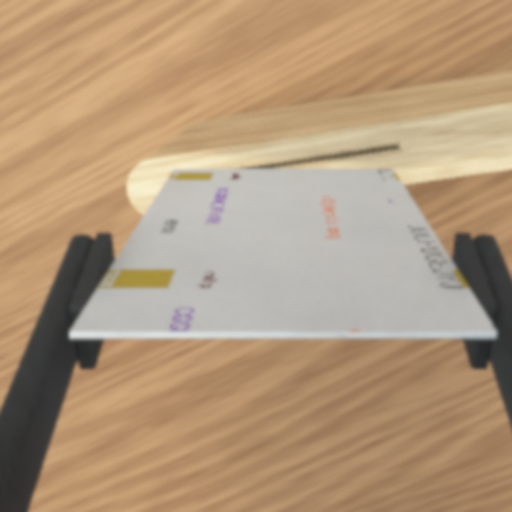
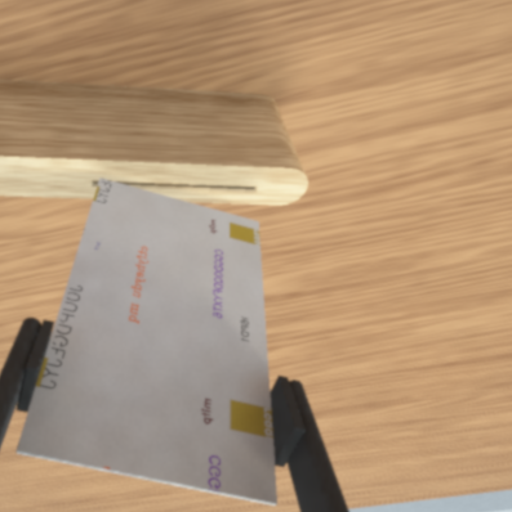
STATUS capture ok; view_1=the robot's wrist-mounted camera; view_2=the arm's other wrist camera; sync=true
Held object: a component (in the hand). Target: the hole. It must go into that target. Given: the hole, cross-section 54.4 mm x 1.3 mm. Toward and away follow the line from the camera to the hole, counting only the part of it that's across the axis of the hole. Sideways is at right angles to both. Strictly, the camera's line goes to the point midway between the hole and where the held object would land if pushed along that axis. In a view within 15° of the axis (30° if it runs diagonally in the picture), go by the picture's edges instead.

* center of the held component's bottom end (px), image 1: [283, 170]
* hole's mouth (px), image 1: [291, 163]
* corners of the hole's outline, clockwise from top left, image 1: [193, 175], [393, 145], [394, 150], [194, 180]
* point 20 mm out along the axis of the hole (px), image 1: [280, 186]
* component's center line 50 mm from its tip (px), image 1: [283, 239]
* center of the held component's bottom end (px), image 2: [180, 200]
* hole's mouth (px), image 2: [175, 186]
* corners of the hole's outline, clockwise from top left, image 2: [96, 182], [252, 187], [251, 190], [96, 185]
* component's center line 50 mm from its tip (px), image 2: [166, 328]
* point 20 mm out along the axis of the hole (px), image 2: [179, 228]
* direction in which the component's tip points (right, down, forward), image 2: [0.10, -0.69, 0.72]
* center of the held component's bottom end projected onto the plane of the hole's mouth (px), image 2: [179, 187]
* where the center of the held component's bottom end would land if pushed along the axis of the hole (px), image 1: [287, 162]
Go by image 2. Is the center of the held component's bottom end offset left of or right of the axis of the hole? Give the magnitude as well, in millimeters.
right, 1 mm
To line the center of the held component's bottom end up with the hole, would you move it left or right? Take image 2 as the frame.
left
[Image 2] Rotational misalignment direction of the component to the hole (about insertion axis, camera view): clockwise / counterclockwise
clockwise
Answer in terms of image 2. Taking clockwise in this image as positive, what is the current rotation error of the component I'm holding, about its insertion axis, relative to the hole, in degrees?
+11°
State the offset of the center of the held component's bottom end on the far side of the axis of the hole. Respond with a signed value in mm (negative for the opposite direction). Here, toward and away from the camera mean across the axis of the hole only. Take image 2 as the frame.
1
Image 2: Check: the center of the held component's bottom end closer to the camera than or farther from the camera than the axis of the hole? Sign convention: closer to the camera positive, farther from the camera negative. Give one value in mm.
-1
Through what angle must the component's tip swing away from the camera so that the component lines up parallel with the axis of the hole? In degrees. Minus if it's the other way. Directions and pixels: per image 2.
-1
